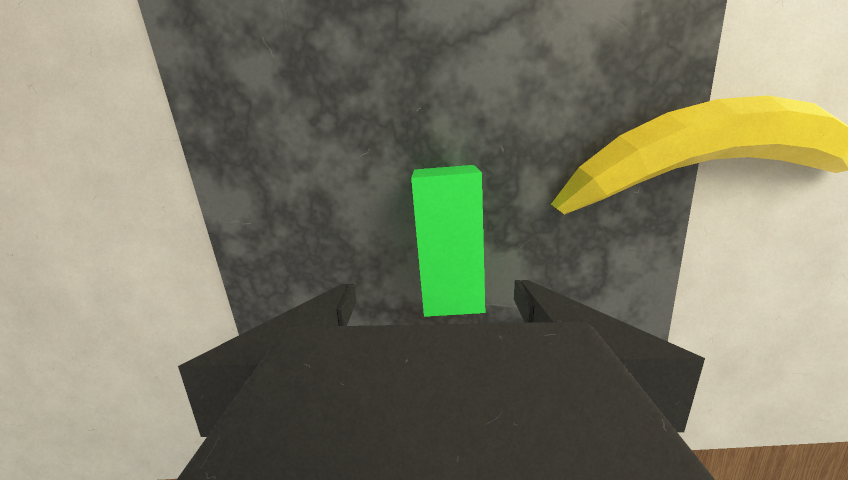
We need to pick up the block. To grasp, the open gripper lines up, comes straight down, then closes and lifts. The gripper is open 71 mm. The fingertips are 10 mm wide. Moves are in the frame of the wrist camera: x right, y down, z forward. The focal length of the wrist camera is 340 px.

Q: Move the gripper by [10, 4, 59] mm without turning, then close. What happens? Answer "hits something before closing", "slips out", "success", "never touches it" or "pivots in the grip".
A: success

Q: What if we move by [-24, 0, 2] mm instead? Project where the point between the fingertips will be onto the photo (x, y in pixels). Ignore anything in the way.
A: [380, 290]

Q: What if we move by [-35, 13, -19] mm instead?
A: [345, 332]

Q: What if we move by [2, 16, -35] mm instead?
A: [442, 353]

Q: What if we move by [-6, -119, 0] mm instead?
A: [420, 25]
